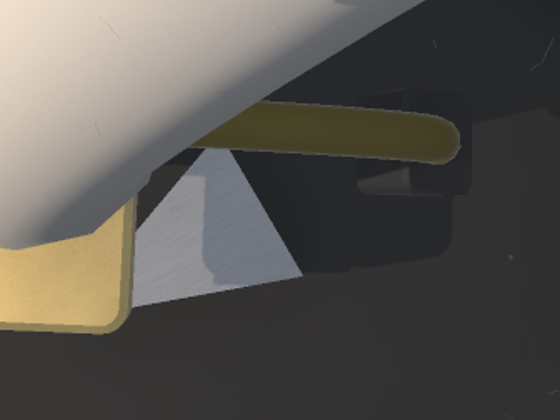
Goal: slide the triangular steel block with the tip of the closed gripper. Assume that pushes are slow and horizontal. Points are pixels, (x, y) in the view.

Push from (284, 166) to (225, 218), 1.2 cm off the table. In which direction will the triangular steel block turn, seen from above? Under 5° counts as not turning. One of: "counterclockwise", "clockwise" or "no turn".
no turn
